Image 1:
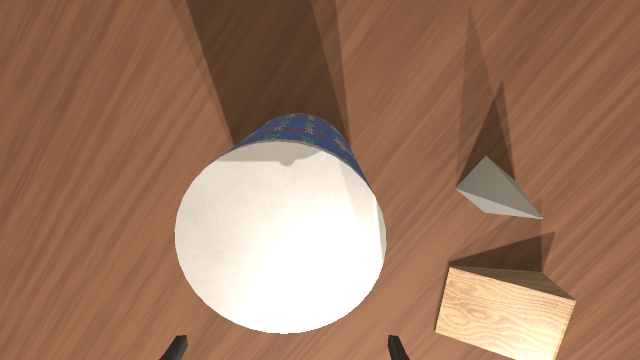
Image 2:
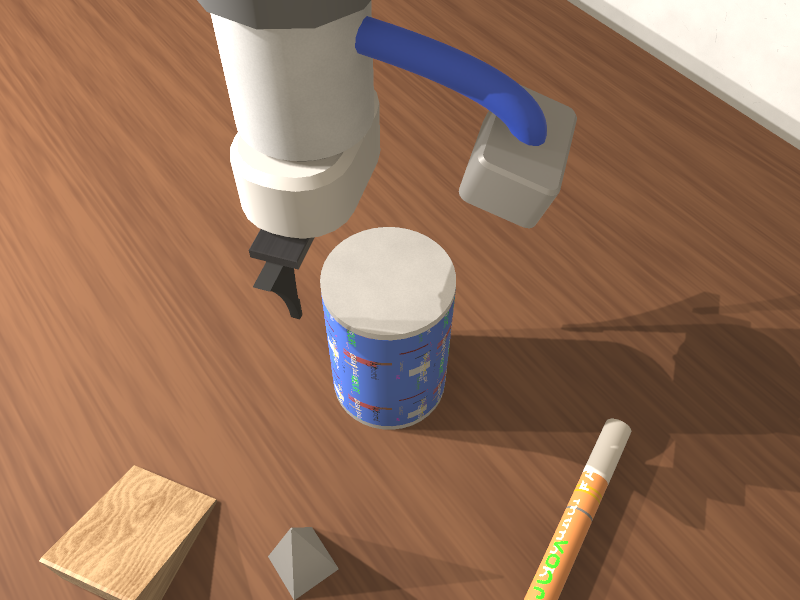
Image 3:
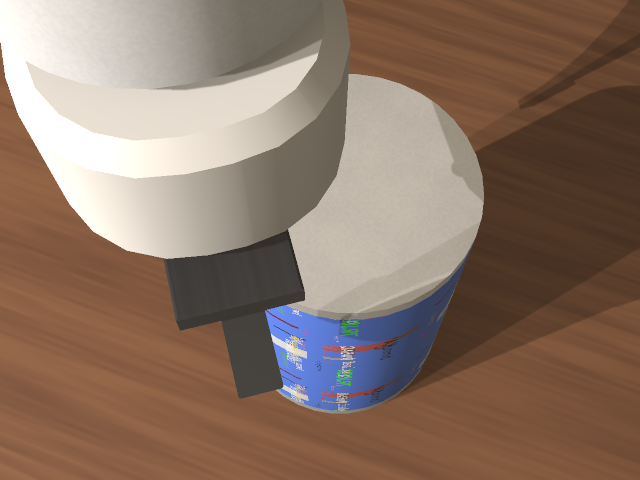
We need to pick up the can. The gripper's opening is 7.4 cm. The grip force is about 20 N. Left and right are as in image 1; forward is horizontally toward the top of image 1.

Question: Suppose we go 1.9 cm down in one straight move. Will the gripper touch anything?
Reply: No
